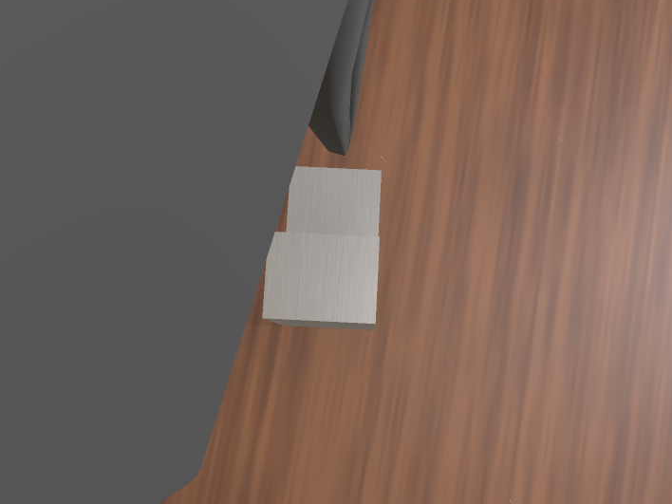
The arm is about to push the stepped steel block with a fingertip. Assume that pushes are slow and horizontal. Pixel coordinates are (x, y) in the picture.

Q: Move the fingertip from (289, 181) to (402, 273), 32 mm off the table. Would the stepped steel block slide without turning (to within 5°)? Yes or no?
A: No

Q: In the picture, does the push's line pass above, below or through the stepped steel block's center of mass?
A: Above it

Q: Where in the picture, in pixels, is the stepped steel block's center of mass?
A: (328, 270)

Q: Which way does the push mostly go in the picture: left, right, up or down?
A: right
